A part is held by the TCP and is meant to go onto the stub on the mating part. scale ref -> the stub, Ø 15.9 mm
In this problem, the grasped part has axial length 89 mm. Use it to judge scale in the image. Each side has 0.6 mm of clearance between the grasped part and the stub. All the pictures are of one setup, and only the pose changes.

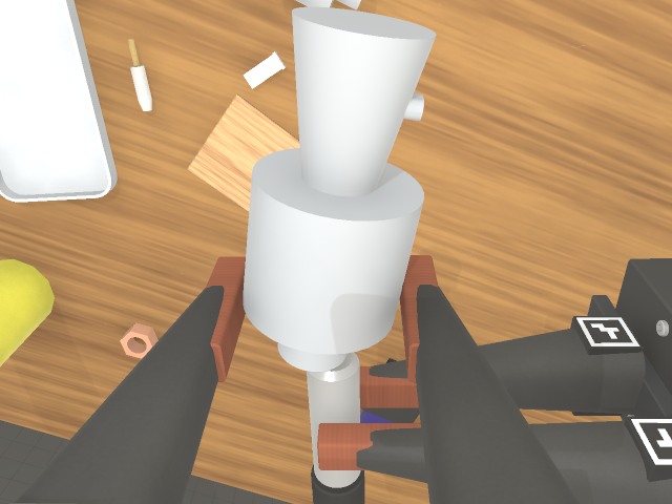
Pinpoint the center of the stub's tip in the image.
(332, 357)

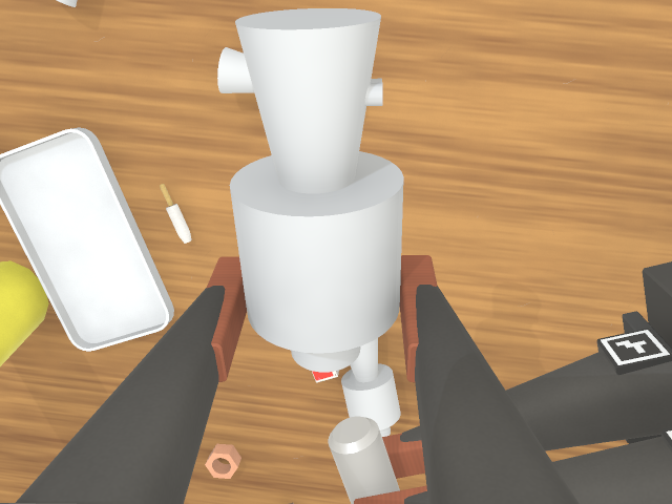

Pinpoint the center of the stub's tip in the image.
(351, 429)

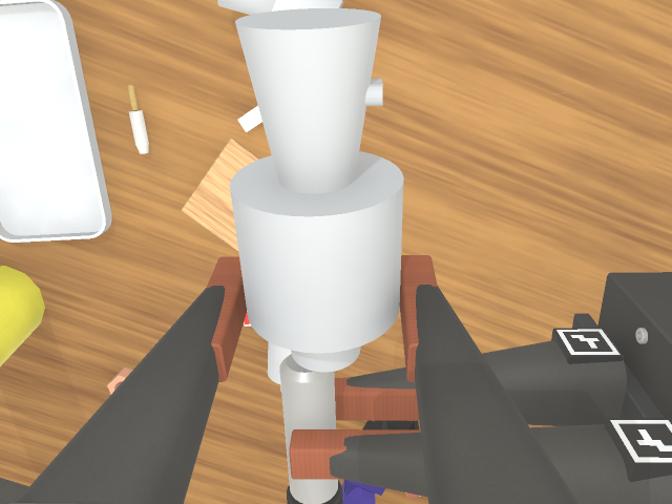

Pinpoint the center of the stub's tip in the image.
(306, 360)

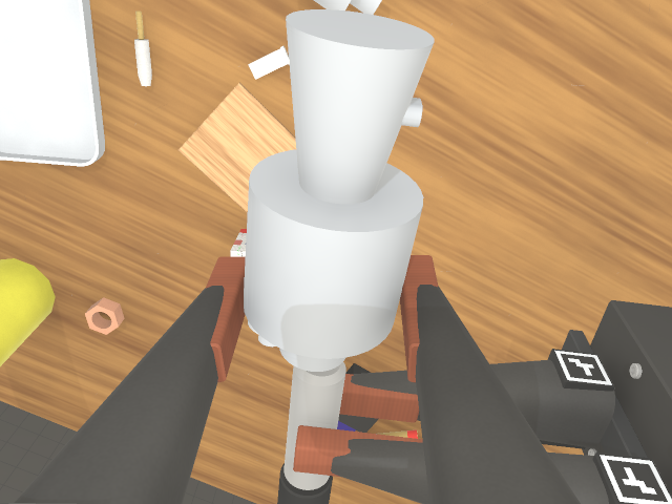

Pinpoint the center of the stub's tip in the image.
(320, 362)

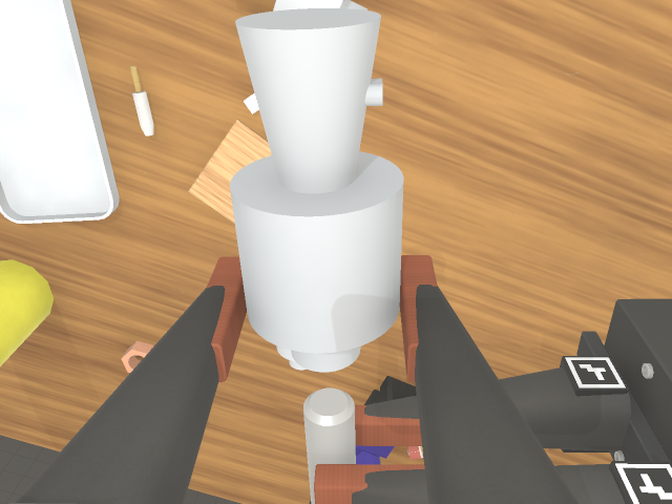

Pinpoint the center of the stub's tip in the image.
(328, 401)

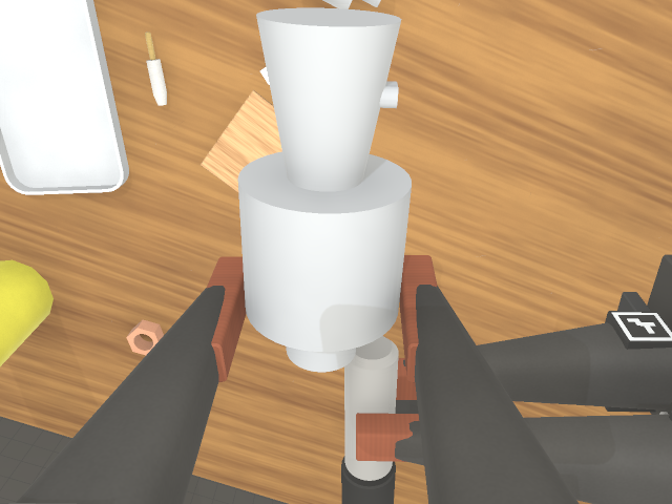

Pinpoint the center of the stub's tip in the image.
(371, 346)

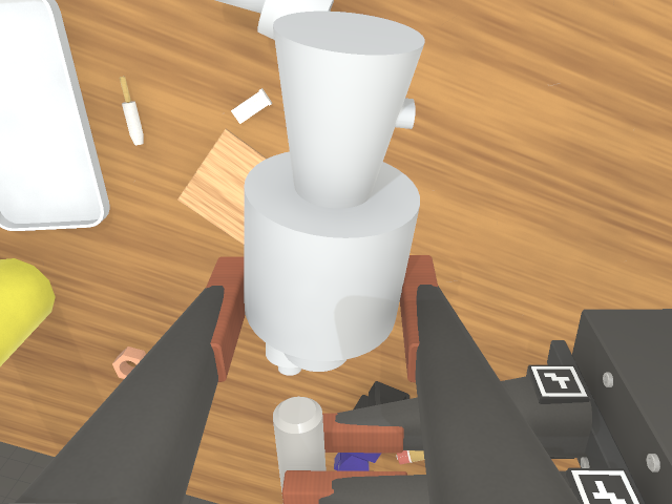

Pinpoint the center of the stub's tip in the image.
(297, 409)

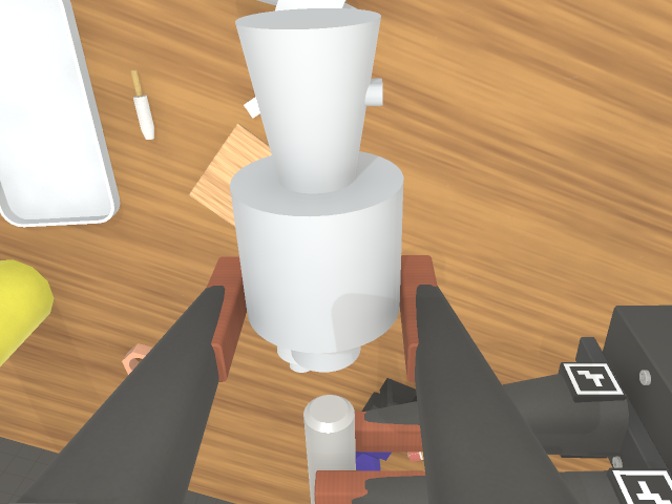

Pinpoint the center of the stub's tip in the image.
(328, 408)
